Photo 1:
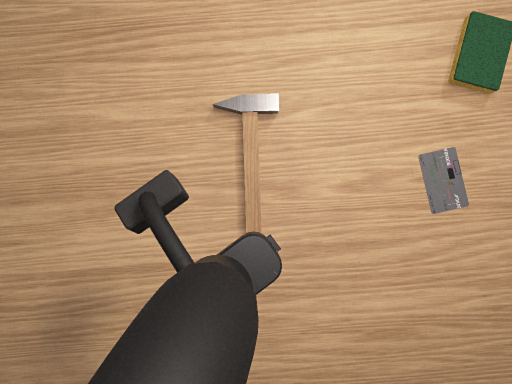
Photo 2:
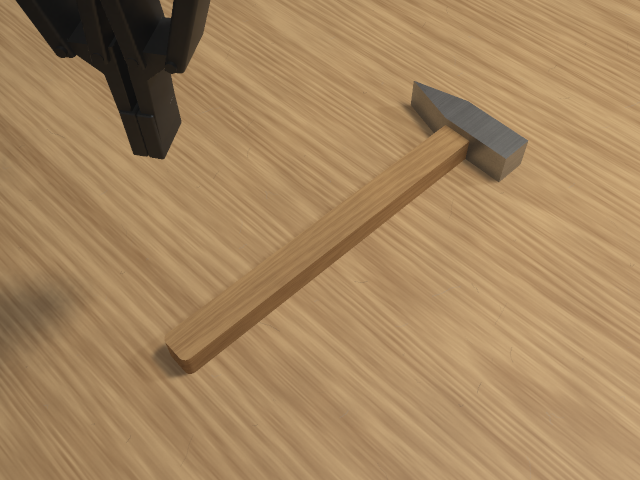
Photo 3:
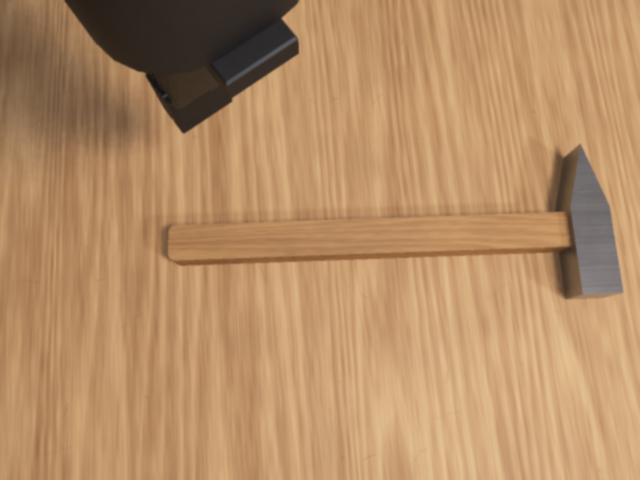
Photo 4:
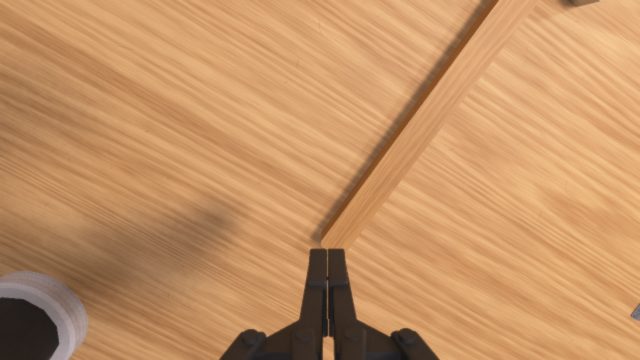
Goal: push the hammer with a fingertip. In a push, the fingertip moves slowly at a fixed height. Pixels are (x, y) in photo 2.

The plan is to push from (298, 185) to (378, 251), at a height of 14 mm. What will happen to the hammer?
It slides, and turns counterclockwise by about 25° (seen from above).
